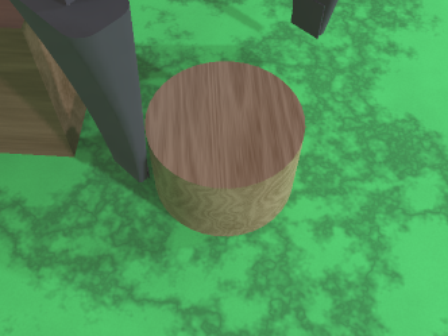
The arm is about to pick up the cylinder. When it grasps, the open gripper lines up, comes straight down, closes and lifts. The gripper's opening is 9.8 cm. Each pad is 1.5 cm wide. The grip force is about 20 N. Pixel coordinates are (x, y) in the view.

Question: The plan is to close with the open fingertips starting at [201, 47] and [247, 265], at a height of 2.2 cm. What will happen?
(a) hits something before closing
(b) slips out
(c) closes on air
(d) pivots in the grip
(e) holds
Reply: e
